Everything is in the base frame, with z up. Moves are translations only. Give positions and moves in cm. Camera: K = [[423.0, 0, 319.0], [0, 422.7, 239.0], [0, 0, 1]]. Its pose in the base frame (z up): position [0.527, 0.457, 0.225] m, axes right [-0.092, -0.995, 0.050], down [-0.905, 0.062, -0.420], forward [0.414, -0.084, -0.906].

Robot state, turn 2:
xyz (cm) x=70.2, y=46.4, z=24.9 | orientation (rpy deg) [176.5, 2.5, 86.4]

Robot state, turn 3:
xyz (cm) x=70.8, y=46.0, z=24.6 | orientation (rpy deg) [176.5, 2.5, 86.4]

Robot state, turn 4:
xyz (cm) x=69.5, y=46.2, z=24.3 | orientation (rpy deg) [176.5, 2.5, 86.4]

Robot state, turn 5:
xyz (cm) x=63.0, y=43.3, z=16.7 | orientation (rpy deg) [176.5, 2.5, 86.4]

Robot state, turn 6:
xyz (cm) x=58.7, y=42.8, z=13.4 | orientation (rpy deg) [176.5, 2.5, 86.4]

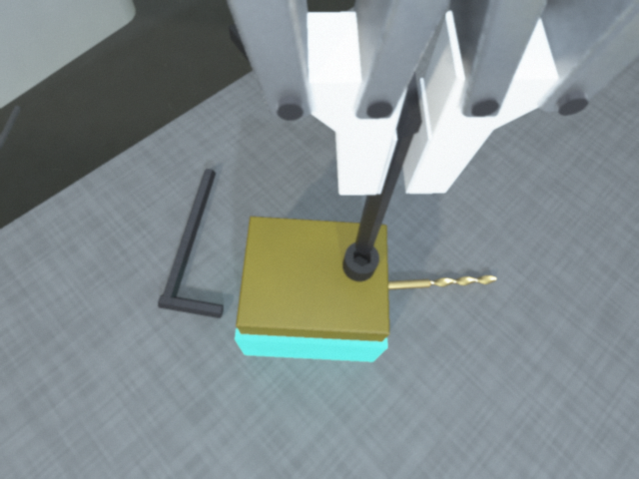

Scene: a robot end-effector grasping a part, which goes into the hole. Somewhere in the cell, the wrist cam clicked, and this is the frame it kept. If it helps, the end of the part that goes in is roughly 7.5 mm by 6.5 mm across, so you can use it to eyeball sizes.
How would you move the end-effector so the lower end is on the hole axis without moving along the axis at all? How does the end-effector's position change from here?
x=-0.3, y=0.1, z=0.0
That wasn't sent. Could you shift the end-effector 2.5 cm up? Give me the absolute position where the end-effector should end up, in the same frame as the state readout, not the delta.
x=58.7, y=42.8, z=15.9
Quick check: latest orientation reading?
[176.5, 2.5, 86.4]
